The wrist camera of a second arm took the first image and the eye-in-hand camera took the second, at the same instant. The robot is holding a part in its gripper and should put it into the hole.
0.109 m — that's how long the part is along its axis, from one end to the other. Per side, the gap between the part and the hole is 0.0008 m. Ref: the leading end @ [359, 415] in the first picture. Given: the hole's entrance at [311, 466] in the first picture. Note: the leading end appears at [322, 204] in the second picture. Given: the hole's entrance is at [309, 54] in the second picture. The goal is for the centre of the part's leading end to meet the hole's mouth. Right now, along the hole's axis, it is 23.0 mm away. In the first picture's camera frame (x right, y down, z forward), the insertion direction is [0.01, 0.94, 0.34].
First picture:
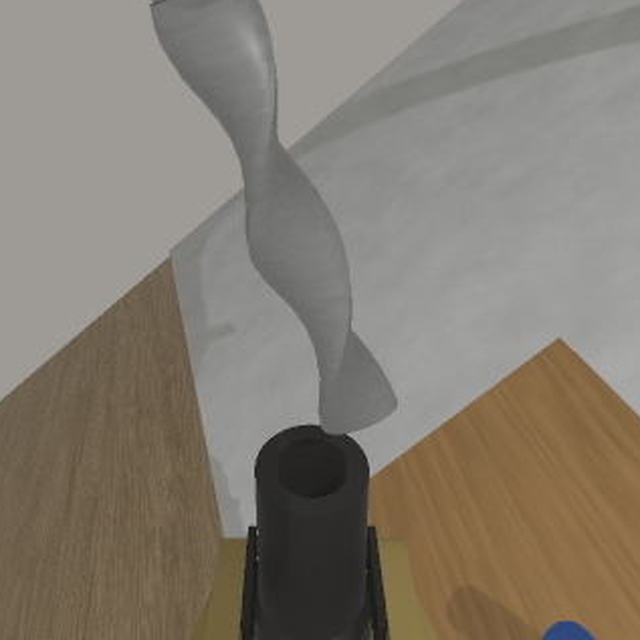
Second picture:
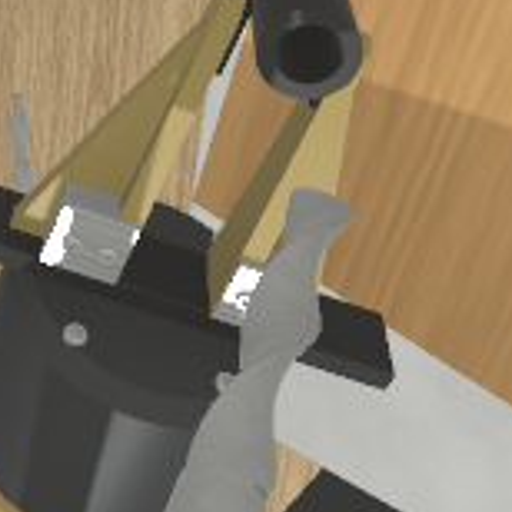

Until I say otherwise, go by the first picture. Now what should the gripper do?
Swing the part's rear end 17° to the right and 6° away from the viewer, pivoting on its leading end. Shift the part 7.1 mm to the left and 13.3 mm away from the viewer. Then guide it straight in.
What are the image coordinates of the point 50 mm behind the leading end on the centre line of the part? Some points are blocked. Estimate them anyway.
[230, 76]
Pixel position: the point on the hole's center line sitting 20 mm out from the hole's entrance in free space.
[311, 367]
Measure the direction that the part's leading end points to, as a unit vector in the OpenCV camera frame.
[0.31, 0.87, 0.39]
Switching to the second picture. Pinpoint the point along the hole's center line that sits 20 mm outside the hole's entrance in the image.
[321, 118]
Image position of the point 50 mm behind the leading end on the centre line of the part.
[245, 429]
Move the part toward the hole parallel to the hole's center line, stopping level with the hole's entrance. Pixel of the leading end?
[308, 124]
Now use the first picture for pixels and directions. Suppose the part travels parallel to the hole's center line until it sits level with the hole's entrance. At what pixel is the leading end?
[355, 540]
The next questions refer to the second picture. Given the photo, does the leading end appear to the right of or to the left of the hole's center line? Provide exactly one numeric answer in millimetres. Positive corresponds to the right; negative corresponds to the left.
-2.4
